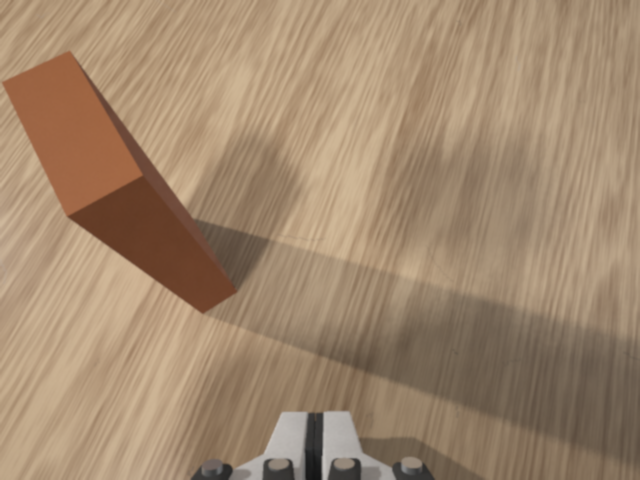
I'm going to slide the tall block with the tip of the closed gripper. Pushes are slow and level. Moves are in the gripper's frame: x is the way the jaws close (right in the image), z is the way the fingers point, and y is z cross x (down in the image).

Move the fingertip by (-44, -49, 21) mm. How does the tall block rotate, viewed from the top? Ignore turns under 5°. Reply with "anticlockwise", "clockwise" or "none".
clockwise
